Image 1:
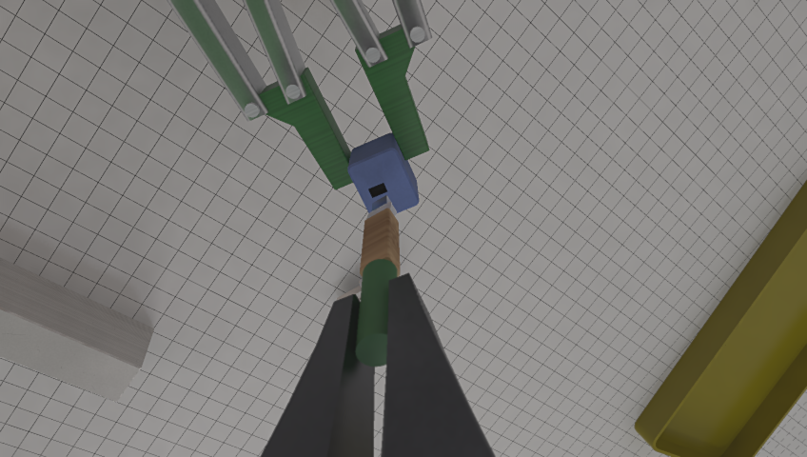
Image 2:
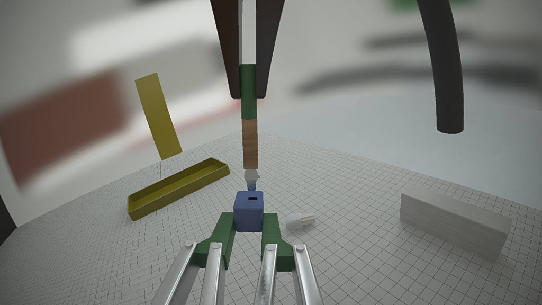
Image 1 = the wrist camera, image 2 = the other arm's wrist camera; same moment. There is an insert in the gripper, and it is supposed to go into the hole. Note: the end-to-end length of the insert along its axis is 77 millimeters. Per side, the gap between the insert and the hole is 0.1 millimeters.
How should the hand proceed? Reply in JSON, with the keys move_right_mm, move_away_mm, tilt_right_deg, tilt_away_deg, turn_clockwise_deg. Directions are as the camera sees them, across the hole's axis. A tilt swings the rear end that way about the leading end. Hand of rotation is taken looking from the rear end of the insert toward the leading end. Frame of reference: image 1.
{"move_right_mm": -1.6, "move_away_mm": -1.9, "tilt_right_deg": 0, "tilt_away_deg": 0, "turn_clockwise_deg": 7}
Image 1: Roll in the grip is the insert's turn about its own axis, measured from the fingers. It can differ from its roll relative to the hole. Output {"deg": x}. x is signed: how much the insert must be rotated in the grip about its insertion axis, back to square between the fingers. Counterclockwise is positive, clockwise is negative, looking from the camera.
{"deg": -7}
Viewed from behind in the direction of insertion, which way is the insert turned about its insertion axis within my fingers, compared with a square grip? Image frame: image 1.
Anticlockwise
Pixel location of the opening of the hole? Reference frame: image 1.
[378, 190]
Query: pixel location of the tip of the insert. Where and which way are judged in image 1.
[382, 201]
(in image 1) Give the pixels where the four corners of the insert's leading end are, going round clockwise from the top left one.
[375, 201], [385, 195], [389, 201], [379, 207]
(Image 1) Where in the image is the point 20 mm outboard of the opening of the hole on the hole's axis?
[376, 214]
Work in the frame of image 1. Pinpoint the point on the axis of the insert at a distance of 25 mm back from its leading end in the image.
[381, 235]
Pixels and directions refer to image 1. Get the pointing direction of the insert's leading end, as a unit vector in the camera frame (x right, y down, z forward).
[-0.02, -0.44, 0.90]
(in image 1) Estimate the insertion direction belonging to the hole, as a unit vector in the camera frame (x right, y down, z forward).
[-0.02, -0.44, 0.90]
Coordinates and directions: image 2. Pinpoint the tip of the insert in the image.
[251, 189]
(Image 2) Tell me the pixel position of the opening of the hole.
[252, 198]
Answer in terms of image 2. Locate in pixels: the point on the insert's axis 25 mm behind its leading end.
[250, 153]
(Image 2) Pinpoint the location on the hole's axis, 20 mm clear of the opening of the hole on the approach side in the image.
[251, 170]
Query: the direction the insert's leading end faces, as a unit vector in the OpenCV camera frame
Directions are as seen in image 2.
[0.00, 0.94, 0.35]
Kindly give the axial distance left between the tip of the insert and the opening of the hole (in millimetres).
5
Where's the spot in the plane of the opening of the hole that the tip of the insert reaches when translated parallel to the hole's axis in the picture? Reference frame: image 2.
[252, 196]
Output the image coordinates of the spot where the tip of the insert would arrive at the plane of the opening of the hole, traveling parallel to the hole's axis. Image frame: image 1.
[382, 195]
